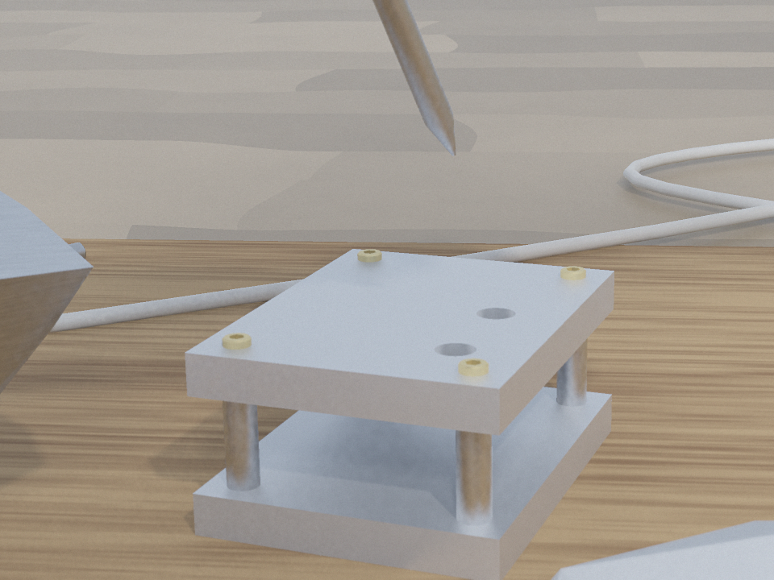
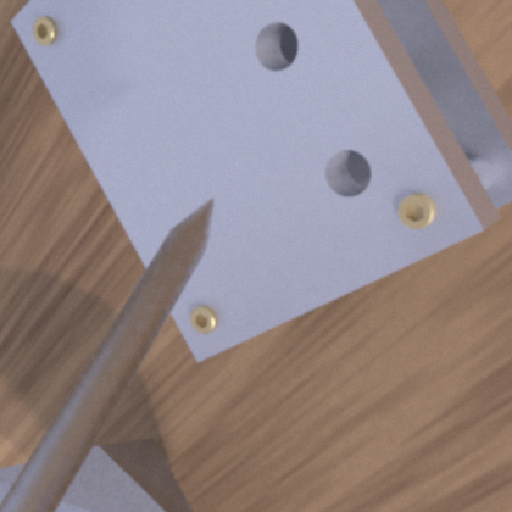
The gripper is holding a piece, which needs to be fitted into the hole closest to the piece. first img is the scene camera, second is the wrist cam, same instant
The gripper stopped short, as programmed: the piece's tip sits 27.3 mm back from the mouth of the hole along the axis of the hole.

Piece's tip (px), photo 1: (454, 154)
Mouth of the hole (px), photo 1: (455, 349)
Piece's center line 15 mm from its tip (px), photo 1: (417, 65)
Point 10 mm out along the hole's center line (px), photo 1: (454, 281)
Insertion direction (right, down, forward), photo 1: [0.02, 0.96, 0.28]
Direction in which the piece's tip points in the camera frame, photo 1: [0.35, 0.75, 0.56]
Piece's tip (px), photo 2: (212, 200)
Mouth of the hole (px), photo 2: (347, 173)
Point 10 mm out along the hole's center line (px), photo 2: (312, 190)
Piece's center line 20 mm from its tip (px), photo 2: (127, 342)
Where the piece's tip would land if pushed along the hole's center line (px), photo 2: (325, 153)
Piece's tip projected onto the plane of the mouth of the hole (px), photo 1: (455, 341)
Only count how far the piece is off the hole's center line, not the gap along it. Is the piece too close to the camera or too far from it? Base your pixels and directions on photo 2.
Too far
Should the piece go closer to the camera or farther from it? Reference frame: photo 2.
Closer
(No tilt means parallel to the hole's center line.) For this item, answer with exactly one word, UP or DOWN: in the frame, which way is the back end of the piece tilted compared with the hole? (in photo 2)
DOWN
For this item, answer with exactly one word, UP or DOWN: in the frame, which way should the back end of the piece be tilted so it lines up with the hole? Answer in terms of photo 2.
UP
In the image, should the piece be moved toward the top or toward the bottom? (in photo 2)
Bottom
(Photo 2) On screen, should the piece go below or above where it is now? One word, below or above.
below
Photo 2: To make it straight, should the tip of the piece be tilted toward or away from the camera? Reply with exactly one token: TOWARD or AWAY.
AWAY
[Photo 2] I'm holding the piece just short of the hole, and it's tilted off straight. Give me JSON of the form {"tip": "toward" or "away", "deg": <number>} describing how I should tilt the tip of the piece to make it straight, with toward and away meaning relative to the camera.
{"tip": "away", "deg": 9}
